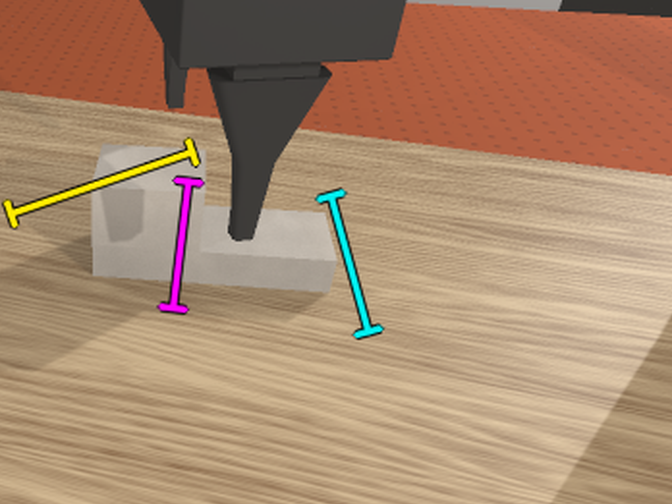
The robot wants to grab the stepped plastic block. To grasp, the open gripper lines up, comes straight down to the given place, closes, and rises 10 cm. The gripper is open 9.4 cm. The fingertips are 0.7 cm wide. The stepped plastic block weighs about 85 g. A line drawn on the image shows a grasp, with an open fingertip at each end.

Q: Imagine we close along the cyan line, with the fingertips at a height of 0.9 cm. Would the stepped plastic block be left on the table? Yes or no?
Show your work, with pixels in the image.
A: Open fingertips: (368, 331) and (330, 196)
Way in: clear.
Between the pads: nothing. They close 0.4 cm to the side of it.
Answer: Yes
